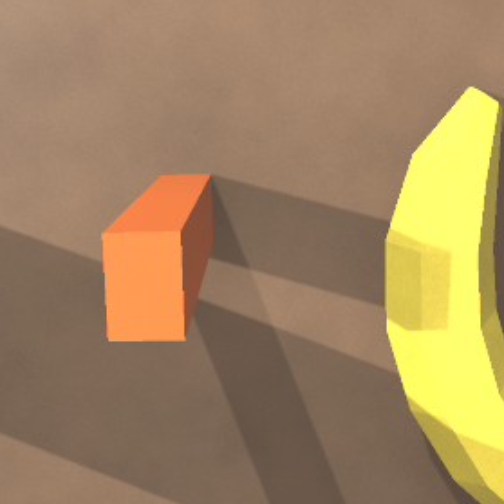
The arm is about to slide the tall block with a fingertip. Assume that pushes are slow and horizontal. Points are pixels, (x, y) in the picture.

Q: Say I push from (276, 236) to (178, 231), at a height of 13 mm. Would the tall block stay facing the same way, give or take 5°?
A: No
